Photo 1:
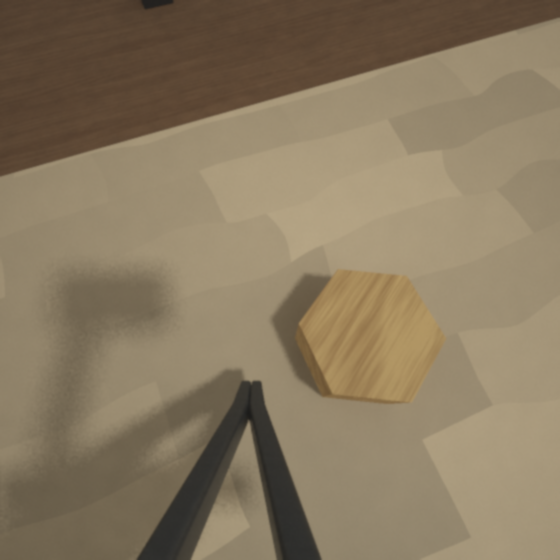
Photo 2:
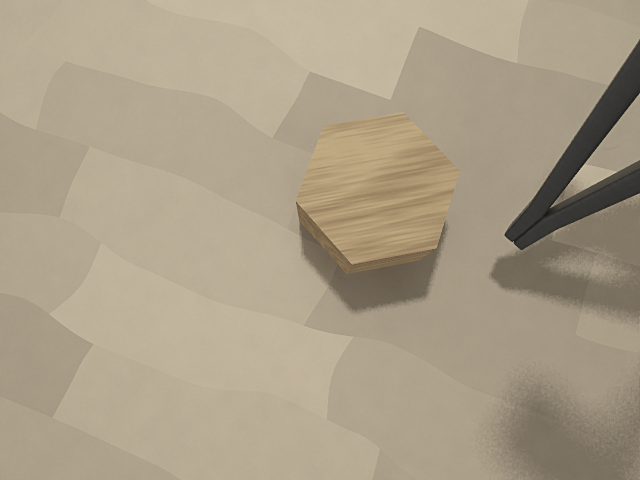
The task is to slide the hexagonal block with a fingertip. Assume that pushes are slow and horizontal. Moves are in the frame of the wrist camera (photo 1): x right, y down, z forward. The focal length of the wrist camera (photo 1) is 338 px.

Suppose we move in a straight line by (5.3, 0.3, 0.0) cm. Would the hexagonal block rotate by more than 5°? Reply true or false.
true
